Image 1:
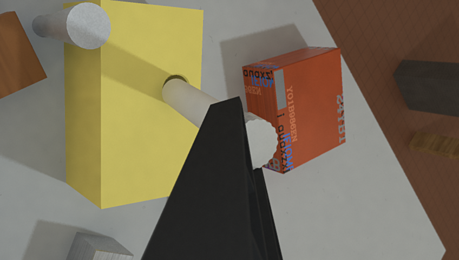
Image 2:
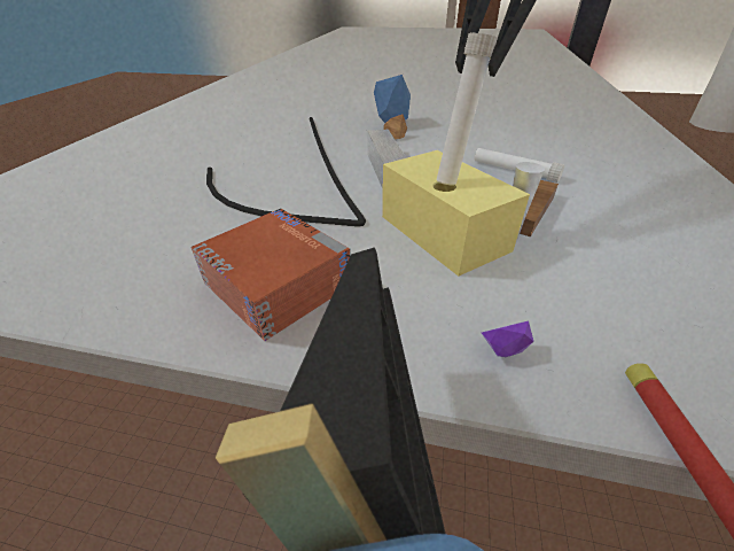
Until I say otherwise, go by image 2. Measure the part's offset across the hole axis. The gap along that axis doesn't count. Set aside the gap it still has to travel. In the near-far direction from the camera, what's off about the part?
It's too far from the camera.

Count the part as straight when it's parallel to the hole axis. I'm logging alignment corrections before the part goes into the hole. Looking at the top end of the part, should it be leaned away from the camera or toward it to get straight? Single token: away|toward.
toward

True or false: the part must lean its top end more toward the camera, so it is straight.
True

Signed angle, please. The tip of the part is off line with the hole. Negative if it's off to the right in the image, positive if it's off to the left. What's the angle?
7°

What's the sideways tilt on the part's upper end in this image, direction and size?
Right, 7°

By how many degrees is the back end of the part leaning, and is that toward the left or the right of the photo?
7°, toward the right.
